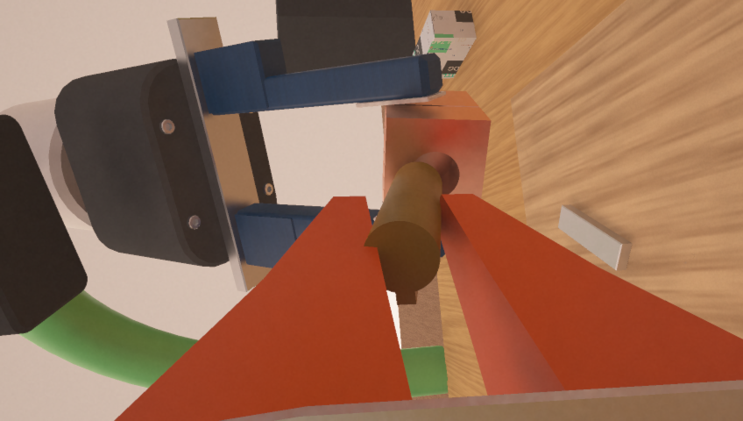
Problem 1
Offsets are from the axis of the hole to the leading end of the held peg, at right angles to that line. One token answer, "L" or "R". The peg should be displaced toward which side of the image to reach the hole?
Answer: R
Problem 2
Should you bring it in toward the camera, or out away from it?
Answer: In toward the camera
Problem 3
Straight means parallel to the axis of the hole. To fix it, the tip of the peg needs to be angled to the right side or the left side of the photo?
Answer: It needs to be angled to the left side.
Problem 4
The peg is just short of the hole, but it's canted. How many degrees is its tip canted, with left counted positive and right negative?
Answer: -5°
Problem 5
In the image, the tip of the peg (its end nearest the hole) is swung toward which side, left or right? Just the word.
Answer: right
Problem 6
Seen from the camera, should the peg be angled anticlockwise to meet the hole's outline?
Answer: No
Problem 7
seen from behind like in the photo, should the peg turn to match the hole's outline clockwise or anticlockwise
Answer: clockwise
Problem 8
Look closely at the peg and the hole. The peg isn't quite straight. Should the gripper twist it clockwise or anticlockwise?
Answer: clockwise
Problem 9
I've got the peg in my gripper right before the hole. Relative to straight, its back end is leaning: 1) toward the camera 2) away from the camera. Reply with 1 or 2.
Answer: 1
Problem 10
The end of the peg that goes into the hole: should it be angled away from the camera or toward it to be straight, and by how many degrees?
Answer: Toward the camera, 9°
